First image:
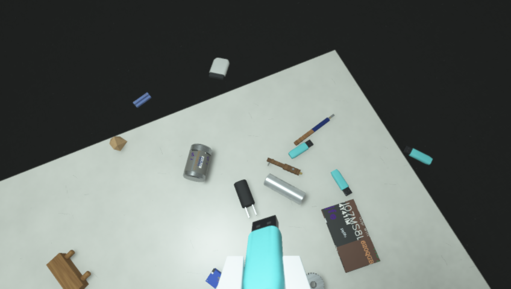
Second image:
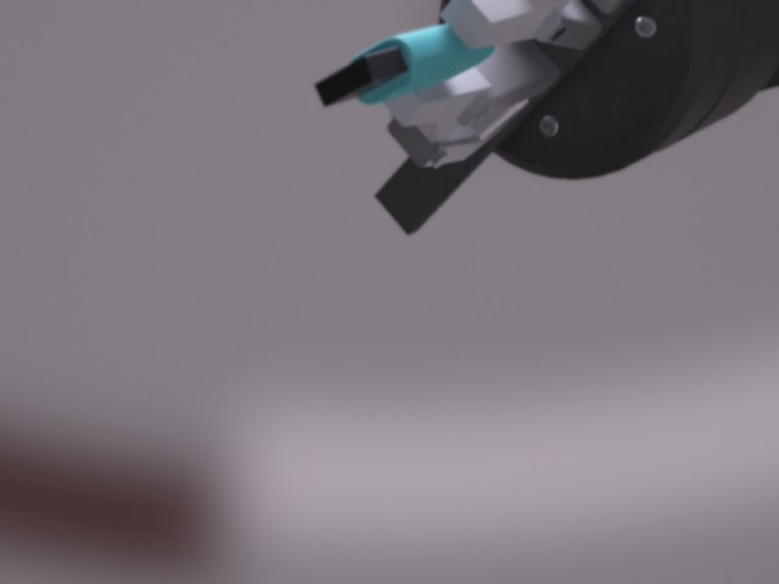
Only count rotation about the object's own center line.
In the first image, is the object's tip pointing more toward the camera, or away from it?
away
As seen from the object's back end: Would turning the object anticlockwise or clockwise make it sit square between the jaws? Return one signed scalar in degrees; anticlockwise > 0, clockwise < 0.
-20
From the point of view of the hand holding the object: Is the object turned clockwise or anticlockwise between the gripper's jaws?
anticlockwise
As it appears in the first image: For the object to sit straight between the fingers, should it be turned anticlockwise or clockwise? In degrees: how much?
clockwise, 20 deg
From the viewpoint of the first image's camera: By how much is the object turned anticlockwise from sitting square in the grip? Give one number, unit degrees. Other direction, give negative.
20
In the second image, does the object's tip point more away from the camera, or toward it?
toward
